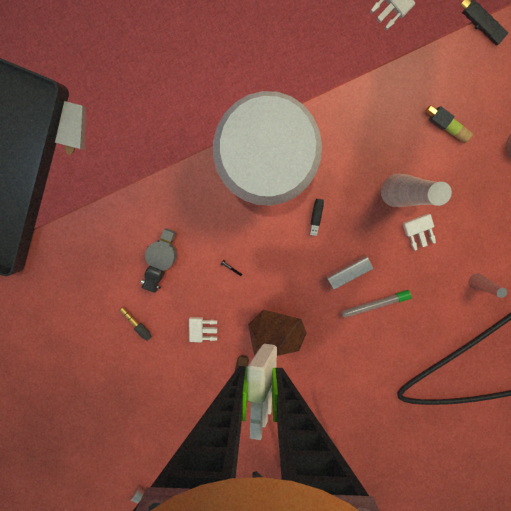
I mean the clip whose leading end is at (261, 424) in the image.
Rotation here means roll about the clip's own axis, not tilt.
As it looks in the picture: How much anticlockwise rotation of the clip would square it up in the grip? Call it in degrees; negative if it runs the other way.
13
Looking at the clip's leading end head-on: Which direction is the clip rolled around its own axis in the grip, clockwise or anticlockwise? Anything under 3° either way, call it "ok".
Anticlockwise
